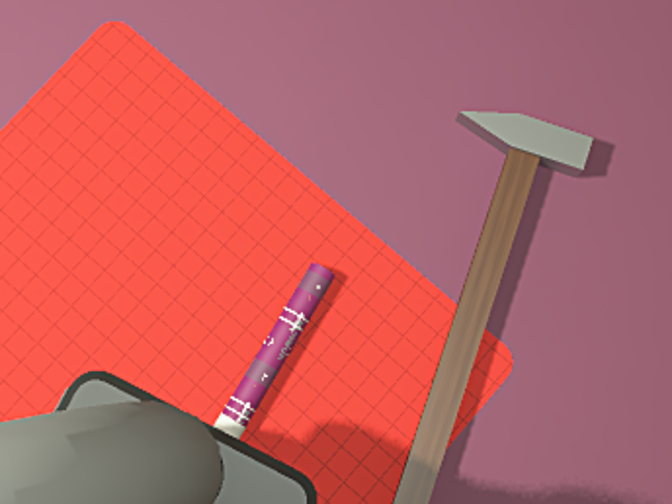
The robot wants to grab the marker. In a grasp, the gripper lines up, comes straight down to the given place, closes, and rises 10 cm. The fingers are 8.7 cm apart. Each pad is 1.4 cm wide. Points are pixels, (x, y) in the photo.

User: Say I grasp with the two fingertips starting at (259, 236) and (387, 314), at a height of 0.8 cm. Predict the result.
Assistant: It's held firmly, and lifts cleanly.
